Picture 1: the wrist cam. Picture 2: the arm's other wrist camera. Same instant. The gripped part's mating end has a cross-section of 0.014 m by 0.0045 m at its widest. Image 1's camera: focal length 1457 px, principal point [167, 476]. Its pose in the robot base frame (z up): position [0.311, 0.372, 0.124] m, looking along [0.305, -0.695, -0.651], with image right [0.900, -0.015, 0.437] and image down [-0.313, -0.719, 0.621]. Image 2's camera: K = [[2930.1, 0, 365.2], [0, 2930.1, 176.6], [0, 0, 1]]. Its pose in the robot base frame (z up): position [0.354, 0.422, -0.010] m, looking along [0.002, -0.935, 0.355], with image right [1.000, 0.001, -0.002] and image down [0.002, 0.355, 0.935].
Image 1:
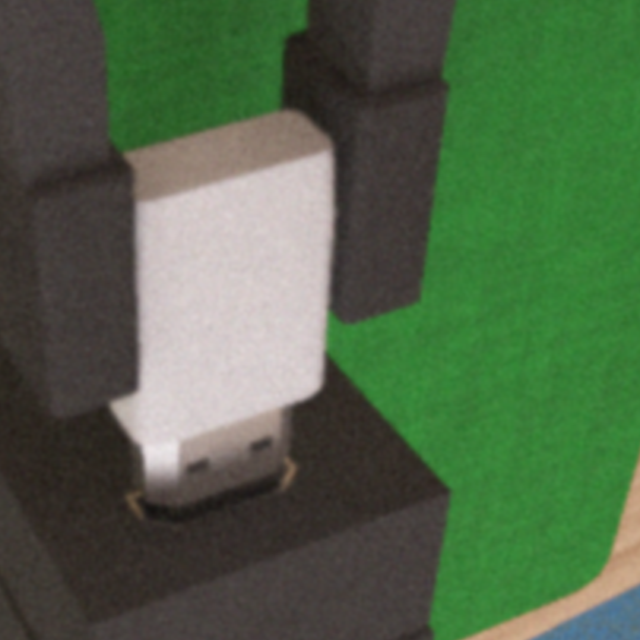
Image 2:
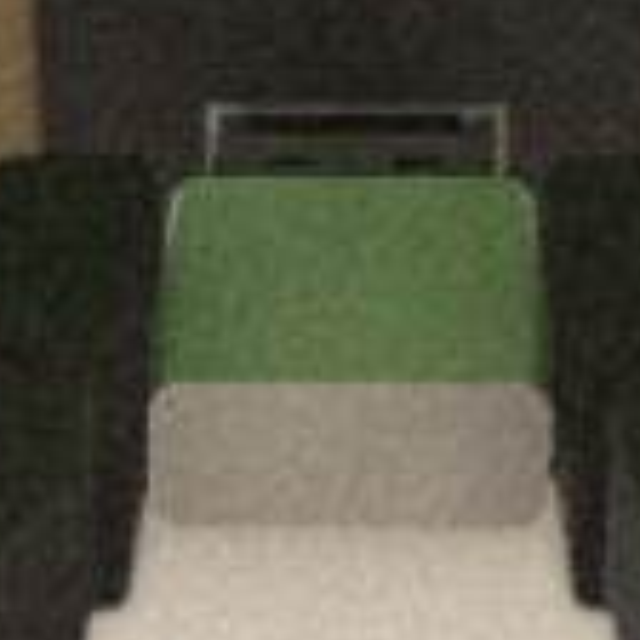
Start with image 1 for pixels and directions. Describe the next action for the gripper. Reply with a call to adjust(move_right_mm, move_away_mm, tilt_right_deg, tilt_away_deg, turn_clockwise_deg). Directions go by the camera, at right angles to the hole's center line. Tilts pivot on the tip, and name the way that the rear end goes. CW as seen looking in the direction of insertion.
adjust(0.0, 0.2, 0, 0, 0)
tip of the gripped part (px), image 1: [216, 474]
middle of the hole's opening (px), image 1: [216, 489]
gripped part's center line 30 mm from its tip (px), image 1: [218, 183]
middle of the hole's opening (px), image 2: [356, 157]
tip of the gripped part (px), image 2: [354, 174]
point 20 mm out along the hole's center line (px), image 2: [355, 312]
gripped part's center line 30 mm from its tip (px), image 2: [349, 430]
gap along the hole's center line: 2 mm
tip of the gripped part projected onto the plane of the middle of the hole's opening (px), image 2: [354, 160]
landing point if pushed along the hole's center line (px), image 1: [216, 491]

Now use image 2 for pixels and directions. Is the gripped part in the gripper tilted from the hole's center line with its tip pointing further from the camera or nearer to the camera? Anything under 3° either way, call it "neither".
neither
